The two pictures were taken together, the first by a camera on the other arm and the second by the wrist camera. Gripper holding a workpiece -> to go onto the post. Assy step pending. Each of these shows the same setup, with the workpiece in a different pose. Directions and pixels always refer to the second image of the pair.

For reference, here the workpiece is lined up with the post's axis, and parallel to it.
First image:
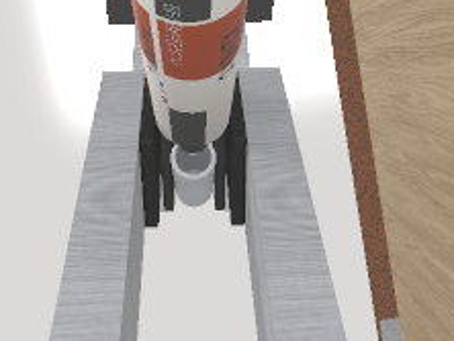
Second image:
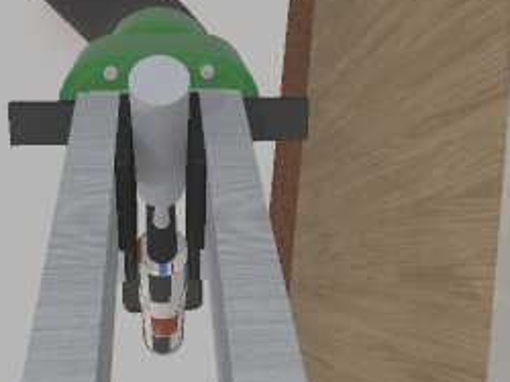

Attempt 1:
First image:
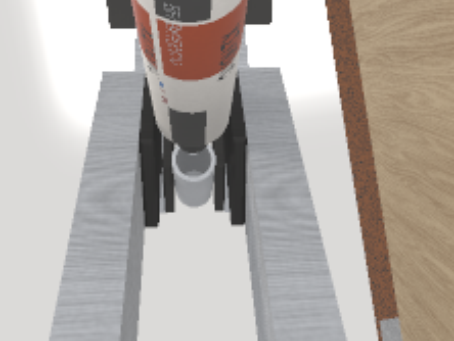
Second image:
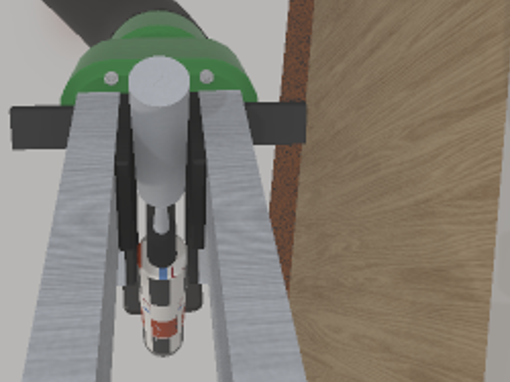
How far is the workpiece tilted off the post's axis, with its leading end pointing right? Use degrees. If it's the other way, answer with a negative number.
0
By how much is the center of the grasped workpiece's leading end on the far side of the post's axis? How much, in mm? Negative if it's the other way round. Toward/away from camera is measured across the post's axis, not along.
0
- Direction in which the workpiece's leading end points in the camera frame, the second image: [-0.02, 0.54, 0.84]
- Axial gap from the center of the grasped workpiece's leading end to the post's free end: 9 mm

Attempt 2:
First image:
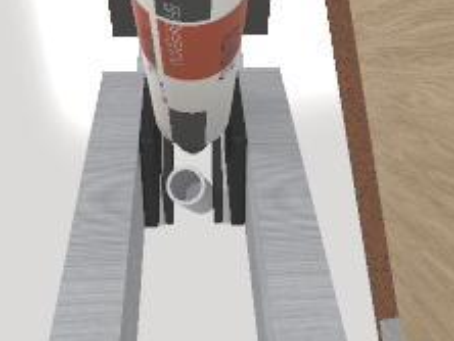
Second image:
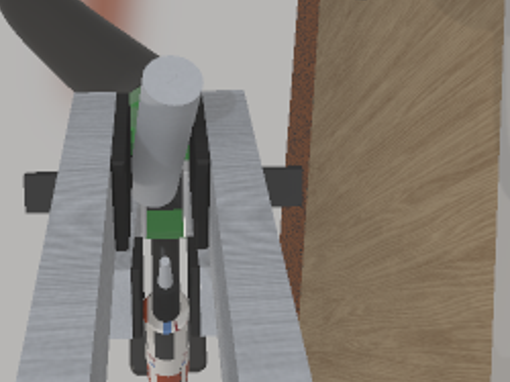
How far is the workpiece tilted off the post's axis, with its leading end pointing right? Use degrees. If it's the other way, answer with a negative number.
-6
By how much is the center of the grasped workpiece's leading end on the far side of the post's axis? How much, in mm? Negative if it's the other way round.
+2
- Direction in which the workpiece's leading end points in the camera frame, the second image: [-0.13, 0.55, 0.83]
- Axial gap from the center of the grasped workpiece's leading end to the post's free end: 30 mm

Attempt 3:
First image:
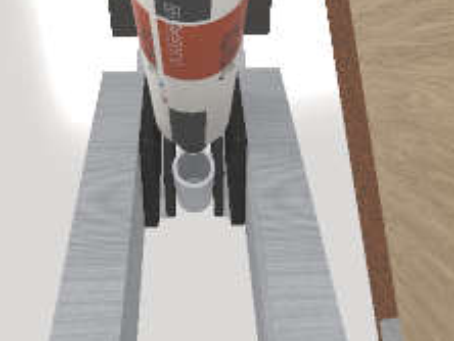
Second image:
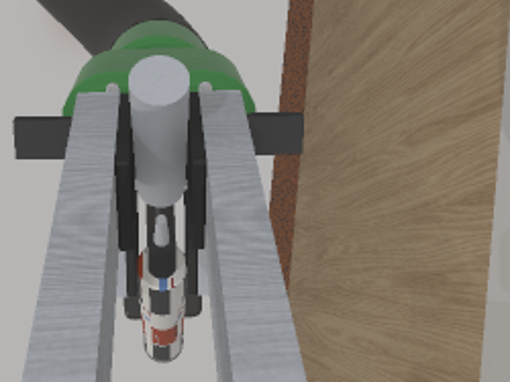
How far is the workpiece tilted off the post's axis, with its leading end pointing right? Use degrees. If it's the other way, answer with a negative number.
0
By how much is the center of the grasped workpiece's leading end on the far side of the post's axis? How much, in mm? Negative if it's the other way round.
0
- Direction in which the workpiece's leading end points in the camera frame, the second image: [-0.02, 0.55, 0.84]
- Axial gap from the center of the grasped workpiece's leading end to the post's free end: 16 mm

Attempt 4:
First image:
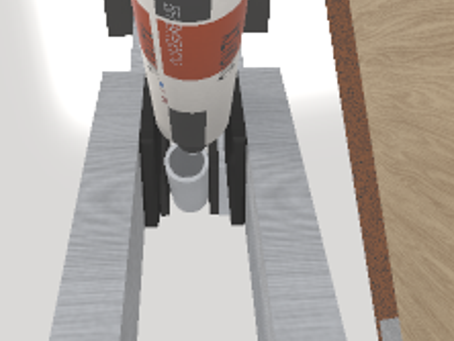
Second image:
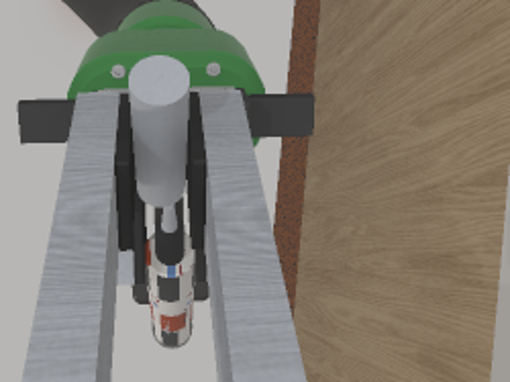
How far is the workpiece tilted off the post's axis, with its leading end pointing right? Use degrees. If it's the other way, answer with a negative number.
-1
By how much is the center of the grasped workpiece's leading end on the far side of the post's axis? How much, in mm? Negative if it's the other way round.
0
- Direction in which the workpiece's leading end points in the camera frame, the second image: [-0.02, 0.55, 0.84]
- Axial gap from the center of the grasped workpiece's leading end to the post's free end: 10 mm
